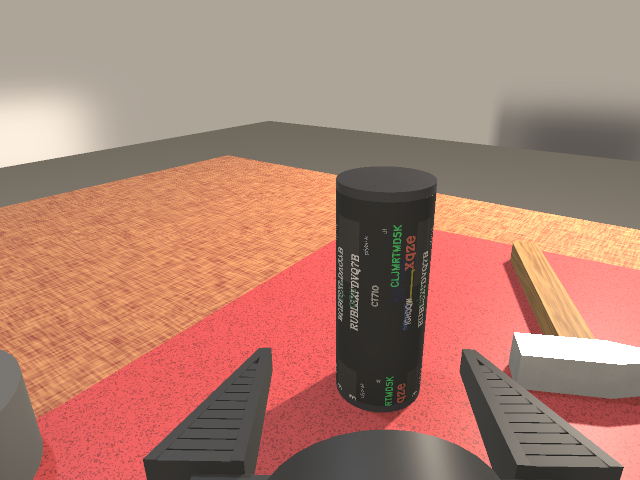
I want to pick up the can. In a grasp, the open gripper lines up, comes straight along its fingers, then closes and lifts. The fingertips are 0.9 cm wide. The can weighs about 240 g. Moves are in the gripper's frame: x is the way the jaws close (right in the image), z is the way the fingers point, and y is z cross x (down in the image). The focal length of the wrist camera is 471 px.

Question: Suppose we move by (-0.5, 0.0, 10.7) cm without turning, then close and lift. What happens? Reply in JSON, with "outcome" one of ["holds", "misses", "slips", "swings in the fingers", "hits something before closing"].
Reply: {"outcome": "hits something before closing"}

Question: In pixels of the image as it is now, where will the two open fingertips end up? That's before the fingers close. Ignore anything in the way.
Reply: (287, 238) and (403, 238)

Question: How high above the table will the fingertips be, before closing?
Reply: 10.2 cm

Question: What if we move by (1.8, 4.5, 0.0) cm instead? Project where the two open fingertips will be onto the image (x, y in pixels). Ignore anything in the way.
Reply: (325, 459) and (497, 462)

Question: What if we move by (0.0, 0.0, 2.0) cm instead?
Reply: (278, 326) and (447, 327)

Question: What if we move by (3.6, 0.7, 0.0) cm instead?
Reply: (377, 375) and (565, 377)

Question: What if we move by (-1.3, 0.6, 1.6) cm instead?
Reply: (243, 346) and (413, 347)

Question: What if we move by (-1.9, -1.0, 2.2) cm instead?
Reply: (226, 301) and (395, 302)

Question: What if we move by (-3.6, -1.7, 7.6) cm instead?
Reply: (215, 230) and (347, 230)

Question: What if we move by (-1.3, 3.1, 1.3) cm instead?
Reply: (245, 404) and (409, 406)

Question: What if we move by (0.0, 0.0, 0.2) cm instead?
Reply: (272, 355) and (459, 356)
